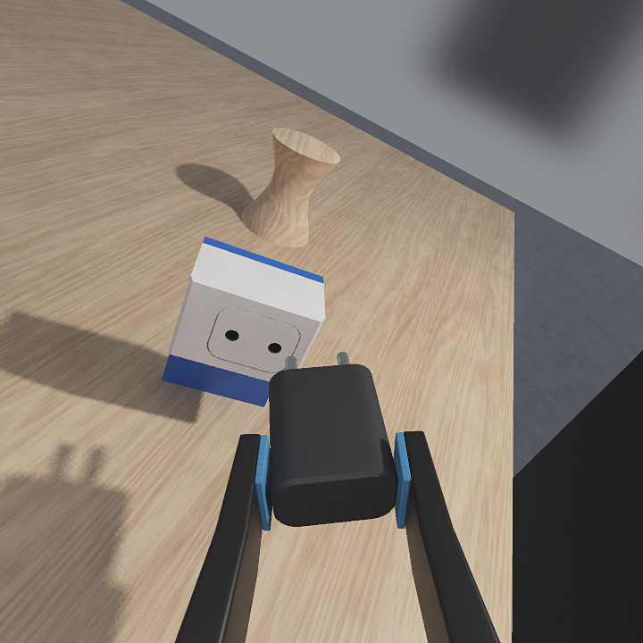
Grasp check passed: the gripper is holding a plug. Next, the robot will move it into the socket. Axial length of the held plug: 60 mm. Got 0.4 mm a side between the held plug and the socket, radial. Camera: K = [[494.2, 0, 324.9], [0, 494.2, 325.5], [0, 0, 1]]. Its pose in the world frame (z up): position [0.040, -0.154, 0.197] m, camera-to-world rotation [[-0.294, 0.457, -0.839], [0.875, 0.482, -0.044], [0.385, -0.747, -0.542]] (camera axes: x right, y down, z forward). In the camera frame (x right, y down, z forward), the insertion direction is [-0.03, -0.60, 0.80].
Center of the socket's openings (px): x=253, y=342
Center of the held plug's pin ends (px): x=316, y=357
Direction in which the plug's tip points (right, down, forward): [-0.10, -0.62, 0.78]
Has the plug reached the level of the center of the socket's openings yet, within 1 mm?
No
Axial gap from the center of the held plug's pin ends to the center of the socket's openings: 27 mm
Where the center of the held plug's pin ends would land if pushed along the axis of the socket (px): x=315, y=315
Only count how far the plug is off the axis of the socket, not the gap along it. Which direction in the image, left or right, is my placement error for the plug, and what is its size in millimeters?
Right, 25 mm
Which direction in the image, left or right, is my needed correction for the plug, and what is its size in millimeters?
Left, 25 mm
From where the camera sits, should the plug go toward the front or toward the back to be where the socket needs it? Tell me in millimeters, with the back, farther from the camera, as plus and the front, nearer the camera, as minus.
+16 mm
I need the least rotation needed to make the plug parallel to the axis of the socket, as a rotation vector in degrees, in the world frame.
[0, 0, -5]
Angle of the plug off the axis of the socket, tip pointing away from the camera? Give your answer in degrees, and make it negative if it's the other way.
-1
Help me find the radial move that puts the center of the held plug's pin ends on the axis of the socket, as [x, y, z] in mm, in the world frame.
[6.8, -18.2, -22.5]
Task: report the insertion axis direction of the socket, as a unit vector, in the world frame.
[-0.94, -0.35, 0.00]
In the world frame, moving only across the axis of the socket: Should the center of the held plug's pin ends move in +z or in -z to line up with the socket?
-z
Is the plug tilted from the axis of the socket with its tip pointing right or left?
Left
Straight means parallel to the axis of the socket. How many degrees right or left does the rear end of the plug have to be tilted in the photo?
4° left.
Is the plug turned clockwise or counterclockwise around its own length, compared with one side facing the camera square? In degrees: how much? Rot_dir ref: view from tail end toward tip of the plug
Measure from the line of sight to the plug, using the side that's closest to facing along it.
4 degrees clockwise
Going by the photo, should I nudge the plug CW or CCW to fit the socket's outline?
Nudge it 24° CW.
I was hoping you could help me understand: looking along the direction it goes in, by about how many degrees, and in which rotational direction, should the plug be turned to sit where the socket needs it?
24° clockwise
